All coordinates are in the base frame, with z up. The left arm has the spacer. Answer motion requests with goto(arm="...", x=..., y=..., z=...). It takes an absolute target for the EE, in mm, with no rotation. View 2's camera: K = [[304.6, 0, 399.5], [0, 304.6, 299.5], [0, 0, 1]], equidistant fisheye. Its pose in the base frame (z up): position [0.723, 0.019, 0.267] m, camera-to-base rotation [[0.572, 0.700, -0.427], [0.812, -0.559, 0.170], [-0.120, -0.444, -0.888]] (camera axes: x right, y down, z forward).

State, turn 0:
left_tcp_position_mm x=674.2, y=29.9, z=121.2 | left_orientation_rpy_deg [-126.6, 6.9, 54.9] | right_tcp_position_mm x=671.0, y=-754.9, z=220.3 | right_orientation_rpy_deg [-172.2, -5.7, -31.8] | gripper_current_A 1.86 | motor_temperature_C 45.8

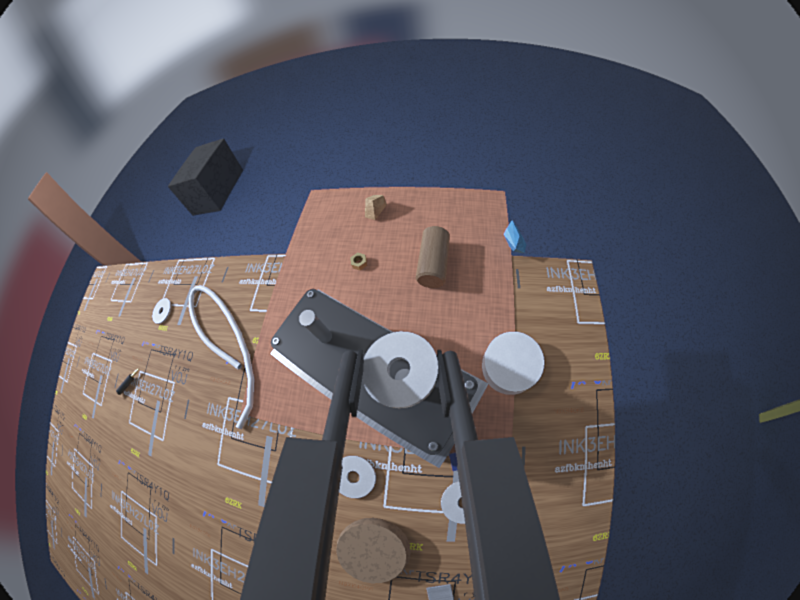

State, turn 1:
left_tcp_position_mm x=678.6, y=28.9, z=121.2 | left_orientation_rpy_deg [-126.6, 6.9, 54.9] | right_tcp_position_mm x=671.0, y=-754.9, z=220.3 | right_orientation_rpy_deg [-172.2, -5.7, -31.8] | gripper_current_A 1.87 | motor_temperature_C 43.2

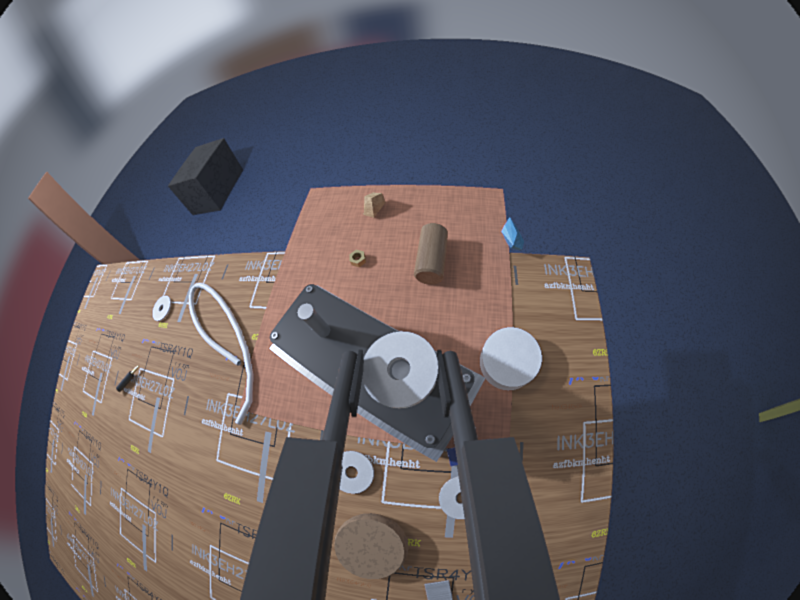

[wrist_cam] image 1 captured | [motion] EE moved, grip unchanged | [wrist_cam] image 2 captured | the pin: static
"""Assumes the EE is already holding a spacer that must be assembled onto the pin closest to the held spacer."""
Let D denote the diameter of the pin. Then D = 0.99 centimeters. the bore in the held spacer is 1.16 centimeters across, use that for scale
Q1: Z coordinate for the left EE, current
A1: 121.2 mm
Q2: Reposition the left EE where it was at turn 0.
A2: goto(arm="left", x=674.2, y=29.9, z=121.2)
